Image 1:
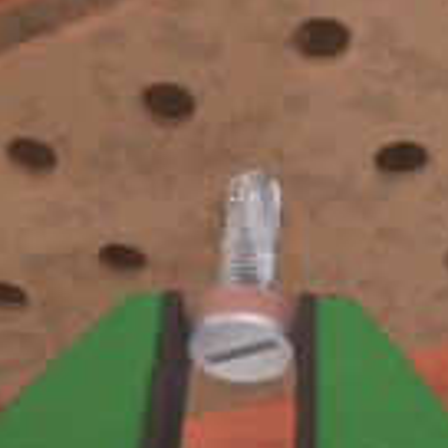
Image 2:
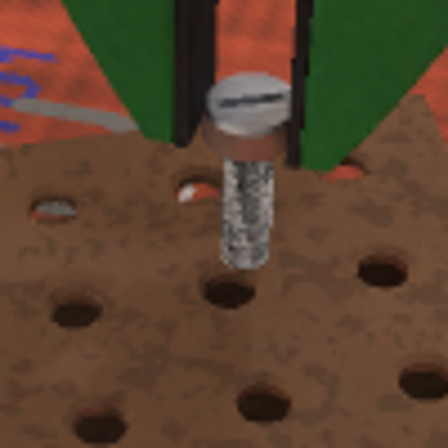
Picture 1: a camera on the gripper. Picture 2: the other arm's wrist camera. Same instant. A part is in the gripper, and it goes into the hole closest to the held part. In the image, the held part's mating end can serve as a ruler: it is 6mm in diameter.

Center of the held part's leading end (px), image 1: (254, 188)
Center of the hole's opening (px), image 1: (254, 221)
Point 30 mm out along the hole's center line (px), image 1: (237, 426)
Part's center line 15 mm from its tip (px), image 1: (246, 284)
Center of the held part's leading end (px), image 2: (244, 255)
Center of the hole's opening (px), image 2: (229, 285)
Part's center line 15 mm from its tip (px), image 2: (248, 162)
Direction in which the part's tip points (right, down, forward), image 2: [0.07, 0.65, 0.76]
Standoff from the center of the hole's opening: 0 mm
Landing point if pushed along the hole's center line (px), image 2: (244, 256)
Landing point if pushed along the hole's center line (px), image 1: (254, 187)

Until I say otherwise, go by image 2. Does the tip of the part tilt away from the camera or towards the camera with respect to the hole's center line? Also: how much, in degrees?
1° away

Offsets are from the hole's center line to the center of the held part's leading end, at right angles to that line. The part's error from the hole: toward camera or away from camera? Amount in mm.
Away from camera, 5 mm.

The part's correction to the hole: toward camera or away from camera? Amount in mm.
Toward camera, 5 mm.

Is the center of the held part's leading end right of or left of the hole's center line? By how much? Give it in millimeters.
2 mm right

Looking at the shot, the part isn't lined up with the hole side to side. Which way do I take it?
Left
